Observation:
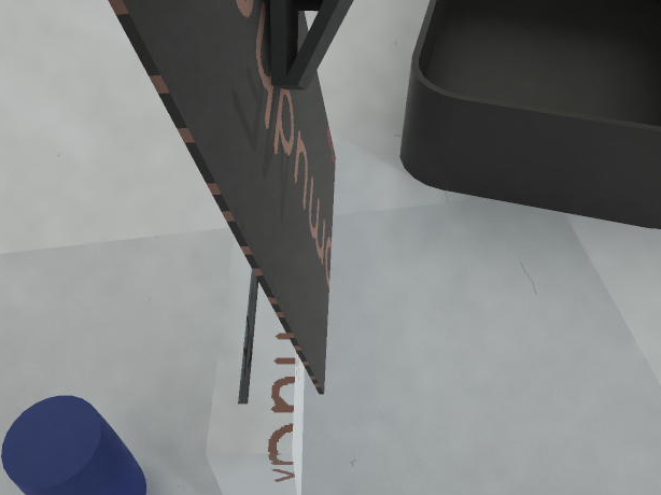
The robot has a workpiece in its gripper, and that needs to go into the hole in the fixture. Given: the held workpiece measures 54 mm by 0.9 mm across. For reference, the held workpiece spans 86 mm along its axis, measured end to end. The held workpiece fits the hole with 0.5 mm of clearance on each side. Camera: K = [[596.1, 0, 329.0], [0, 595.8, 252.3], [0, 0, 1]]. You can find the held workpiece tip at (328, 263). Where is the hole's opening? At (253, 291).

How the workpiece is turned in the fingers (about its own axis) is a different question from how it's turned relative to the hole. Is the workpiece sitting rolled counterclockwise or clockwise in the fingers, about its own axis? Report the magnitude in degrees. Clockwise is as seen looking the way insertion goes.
1° counterclockwise
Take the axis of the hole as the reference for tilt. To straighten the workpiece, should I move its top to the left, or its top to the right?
Top to the right
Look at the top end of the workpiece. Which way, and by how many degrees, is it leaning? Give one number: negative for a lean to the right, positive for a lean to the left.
+10°
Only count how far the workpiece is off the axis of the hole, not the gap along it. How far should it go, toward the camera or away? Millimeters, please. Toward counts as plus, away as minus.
-7 mm
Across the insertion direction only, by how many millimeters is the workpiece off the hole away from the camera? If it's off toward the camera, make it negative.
-7 mm
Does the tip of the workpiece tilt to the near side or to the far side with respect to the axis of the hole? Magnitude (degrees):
8° to the far side
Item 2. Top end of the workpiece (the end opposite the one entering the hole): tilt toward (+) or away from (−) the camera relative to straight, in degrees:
8°
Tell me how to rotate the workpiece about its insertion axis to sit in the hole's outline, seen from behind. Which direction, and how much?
Counterclockwise, 3 degrees
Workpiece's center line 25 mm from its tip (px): (306, 189)
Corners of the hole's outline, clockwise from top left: (257, 205), (265, 205), (247, 402), (238, 402)
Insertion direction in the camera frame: [0.00, 0.63, 0.77]
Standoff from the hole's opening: 17 mm
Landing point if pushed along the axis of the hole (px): (328, 310)
